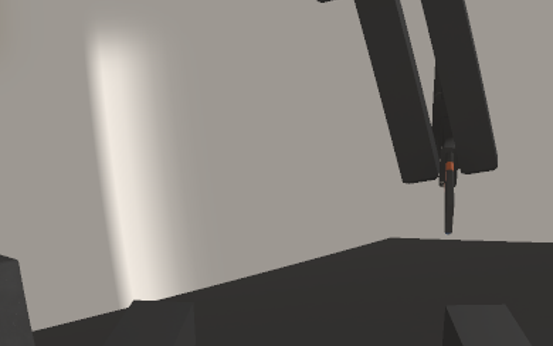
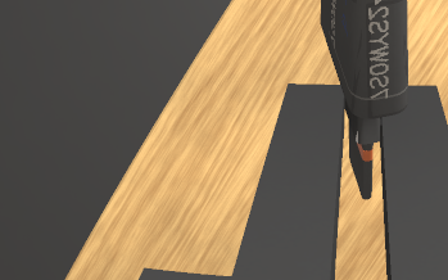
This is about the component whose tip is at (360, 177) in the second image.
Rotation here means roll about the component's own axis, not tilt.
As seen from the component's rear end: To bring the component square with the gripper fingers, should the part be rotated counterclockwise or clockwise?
Clockwise
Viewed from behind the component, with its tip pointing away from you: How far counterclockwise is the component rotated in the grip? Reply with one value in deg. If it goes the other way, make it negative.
15
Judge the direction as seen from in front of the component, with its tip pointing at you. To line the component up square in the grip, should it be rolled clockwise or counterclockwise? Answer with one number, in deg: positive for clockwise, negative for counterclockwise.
-15
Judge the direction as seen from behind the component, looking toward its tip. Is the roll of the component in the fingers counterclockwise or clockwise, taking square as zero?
Counterclockwise
